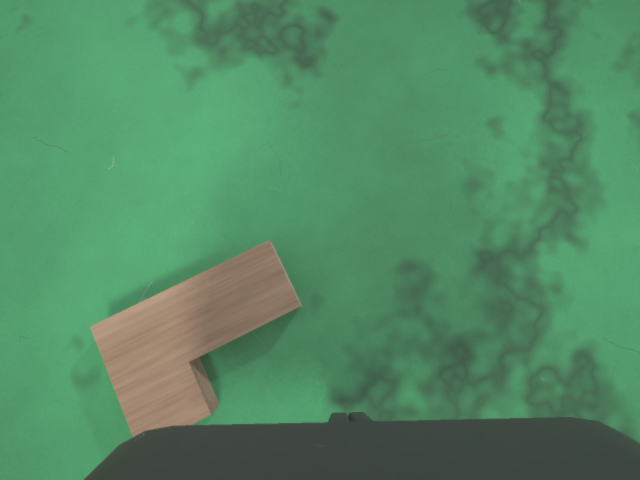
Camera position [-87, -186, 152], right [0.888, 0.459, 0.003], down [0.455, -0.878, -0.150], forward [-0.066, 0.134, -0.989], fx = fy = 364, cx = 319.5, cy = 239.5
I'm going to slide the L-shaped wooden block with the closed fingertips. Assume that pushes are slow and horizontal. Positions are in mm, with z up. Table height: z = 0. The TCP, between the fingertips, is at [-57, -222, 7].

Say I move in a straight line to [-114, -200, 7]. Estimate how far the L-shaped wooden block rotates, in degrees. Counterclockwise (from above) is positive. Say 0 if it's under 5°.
22

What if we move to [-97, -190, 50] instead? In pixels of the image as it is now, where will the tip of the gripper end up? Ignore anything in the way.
[281, 292]
